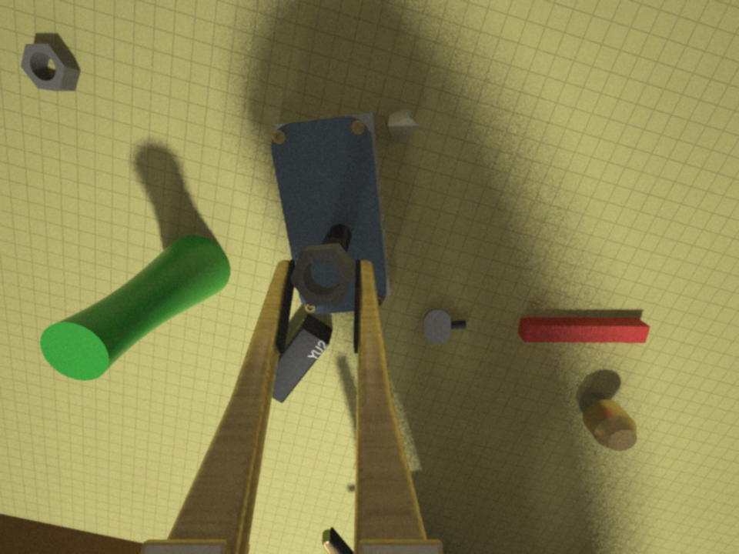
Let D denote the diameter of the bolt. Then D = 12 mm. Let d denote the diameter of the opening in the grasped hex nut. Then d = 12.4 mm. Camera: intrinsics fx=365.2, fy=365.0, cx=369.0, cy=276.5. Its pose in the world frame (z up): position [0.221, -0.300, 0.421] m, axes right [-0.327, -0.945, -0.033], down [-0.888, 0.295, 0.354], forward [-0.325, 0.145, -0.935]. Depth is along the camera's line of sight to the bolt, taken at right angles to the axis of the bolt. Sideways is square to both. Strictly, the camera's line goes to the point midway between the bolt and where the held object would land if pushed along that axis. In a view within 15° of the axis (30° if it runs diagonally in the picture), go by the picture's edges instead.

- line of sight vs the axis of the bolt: 18°
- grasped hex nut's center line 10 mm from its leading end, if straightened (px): (323, 280)
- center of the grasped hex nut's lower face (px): (327, 270)
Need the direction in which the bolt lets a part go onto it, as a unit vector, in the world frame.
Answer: [0.00, 0.00, -1.00]
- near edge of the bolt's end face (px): (337, 239)
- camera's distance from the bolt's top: 15.8 cm
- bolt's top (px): (332, 251)
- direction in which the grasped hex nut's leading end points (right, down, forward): [0.08, -0.26, 0.96]
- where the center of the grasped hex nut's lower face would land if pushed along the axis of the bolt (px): (335, 249)
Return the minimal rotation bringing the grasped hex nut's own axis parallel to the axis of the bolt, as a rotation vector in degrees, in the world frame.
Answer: [1, -6, 0]
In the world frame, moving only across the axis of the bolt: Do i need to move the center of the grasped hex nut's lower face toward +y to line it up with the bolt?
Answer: yes
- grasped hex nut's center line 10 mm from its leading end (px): (321, 277)
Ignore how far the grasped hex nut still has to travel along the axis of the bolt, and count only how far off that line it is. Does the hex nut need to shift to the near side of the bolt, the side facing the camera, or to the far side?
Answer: far
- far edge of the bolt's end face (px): (327, 262)
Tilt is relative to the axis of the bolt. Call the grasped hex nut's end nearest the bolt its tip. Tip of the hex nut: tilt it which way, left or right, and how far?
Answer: 5° to the left
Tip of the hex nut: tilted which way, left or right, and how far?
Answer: 5° to the right
